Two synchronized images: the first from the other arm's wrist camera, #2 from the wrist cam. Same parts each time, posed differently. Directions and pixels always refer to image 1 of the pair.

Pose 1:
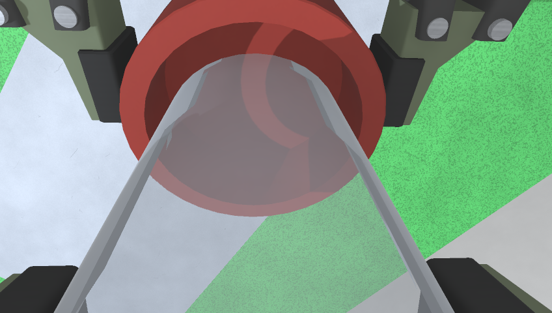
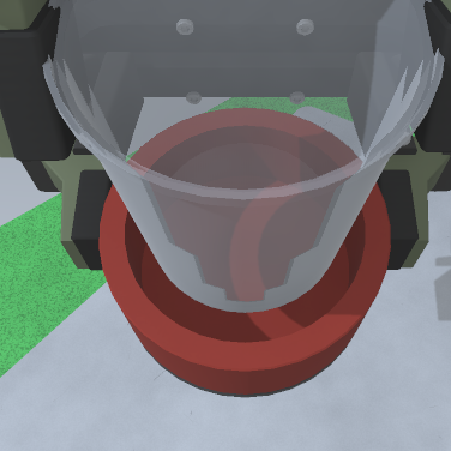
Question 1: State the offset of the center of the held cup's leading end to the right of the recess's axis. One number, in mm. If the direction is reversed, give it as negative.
0.0
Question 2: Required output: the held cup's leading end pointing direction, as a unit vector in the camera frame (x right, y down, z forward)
[-0.03, -0.63, 0.77]

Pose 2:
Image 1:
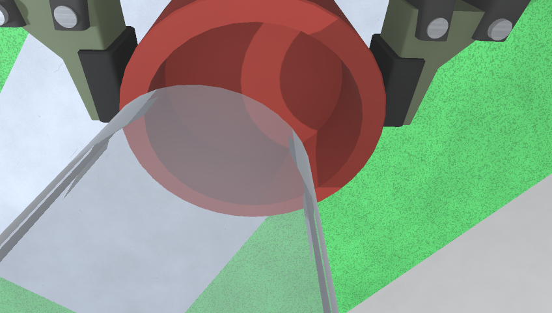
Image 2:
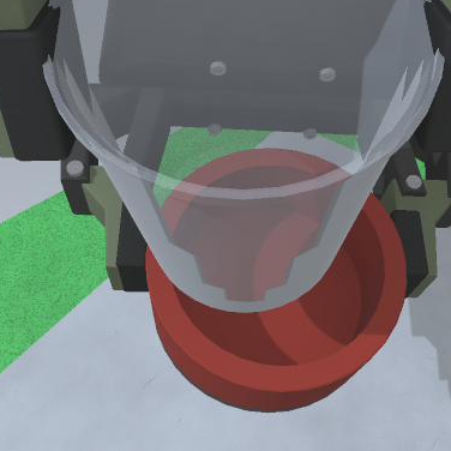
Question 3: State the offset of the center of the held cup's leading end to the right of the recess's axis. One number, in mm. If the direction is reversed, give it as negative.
-10.2
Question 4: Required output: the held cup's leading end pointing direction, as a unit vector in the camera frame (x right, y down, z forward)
[0.05, -0.63, 0.77]

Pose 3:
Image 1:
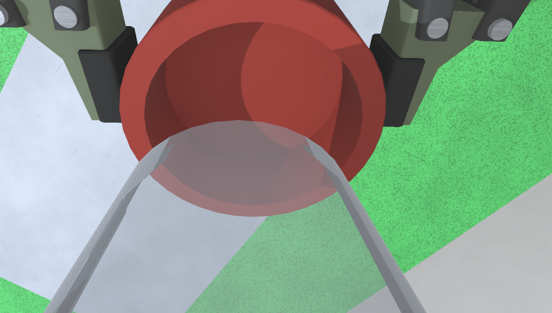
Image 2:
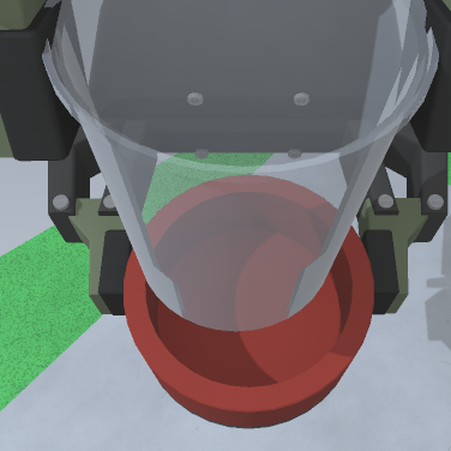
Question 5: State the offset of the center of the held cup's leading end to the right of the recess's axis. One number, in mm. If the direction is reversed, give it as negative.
-3.1
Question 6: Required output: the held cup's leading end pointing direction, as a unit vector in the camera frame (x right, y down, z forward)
[-0.07, -0.54, 0.84]
